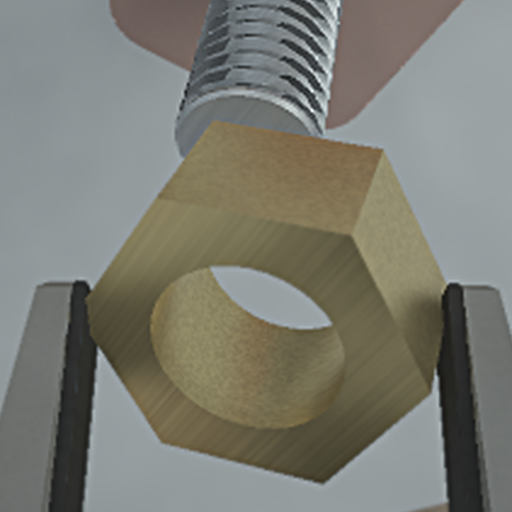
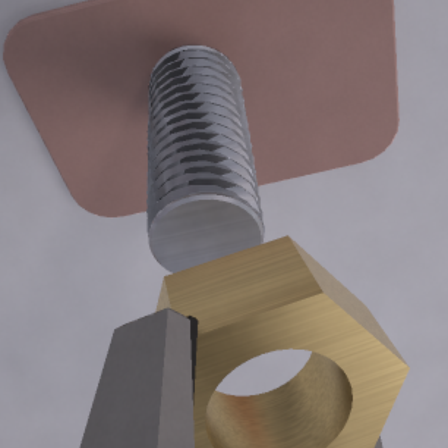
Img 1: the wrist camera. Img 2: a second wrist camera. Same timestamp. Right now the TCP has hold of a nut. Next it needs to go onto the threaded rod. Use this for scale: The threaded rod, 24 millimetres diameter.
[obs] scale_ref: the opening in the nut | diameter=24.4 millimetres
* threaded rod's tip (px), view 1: [246, 148]
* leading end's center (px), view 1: [288, 257]
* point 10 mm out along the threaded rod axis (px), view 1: [236, 196]
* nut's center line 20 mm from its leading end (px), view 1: [246, 349]
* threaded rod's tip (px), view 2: [206, 242]
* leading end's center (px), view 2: [252, 343]
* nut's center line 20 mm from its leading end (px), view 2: [279, 411]
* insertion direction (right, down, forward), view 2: [-0.09, -0.74, 0.66]
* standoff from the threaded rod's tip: 22 mm
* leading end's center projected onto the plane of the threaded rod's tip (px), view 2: [242, 261]
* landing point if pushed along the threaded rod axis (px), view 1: [305, 147]
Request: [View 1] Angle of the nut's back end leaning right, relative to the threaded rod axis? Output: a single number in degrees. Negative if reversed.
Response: -10.2
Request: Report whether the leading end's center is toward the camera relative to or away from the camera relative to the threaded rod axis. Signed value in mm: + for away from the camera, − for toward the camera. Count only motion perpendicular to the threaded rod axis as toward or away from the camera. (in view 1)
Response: -3
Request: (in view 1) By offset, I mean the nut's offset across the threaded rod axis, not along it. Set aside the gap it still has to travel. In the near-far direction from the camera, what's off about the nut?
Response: It's too near the camera.
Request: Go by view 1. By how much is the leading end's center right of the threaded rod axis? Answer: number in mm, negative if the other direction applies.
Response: +9
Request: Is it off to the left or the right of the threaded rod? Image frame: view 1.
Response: right
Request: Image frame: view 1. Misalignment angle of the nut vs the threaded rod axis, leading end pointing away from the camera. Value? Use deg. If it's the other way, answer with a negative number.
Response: +15.5
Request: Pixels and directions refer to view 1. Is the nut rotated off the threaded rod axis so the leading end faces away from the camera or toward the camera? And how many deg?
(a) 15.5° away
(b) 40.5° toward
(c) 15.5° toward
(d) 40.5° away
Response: a
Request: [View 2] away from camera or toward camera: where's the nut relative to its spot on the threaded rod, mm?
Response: away from camera, 6 mm
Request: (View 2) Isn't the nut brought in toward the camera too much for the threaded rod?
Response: No
